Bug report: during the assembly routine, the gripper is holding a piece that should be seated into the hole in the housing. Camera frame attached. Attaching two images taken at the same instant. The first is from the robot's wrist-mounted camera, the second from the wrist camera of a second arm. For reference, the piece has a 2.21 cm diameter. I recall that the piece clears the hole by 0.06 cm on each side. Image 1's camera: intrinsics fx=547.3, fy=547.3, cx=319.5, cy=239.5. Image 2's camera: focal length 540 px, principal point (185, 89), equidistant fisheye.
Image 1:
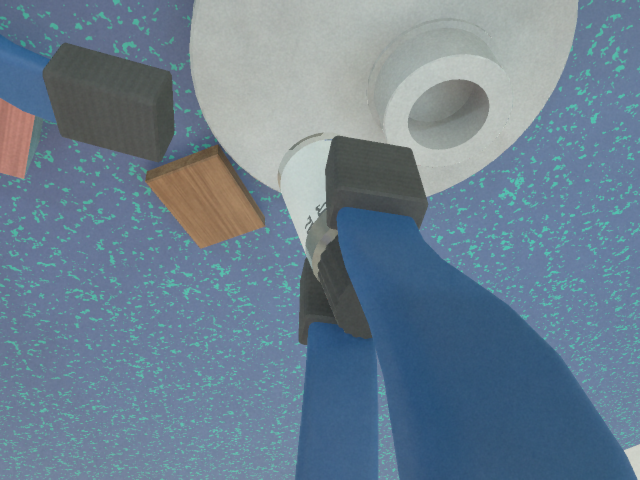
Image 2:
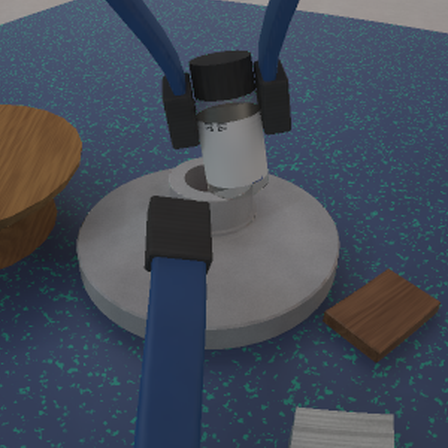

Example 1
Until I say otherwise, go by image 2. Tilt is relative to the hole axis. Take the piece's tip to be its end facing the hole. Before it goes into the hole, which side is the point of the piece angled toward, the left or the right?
It's angled toward the right.
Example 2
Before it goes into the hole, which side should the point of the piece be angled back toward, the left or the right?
It should be angled back toward the left.
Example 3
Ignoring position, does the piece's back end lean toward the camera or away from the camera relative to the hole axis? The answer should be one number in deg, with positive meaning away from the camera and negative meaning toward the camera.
8
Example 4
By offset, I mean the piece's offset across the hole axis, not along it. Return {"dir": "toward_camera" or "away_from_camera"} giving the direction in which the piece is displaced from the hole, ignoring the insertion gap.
{"dir": "toward_camera"}
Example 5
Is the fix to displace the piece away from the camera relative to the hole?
Yes
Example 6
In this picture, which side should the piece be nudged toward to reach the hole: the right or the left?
It should be nudged toward the left.
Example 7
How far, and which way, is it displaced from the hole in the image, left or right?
11.0 mm right
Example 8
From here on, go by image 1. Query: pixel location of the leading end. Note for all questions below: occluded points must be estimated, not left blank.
(318, 167)
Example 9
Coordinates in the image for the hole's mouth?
(448, 116)
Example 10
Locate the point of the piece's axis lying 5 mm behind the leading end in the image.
(323, 178)
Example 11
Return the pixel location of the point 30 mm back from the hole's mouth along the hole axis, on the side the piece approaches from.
(481, 185)
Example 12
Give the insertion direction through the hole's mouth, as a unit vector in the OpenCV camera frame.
[-0.11, -0.72, 0.68]
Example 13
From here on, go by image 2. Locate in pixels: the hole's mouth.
(211, 177)
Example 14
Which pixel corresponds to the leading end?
(238, 187)
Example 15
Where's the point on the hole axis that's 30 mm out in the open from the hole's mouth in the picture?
(210, 115)
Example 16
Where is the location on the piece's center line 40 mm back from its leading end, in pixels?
(223, 80)
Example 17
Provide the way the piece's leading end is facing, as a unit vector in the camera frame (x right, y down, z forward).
[0.16, 0.96, 0.24]
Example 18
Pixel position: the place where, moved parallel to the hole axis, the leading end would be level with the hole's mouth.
(237, 229)
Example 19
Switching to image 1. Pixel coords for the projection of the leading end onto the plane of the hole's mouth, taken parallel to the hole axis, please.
(311, 124)
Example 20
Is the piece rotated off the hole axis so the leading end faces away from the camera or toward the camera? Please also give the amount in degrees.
away, 2°
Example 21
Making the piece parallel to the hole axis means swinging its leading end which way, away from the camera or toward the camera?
toward
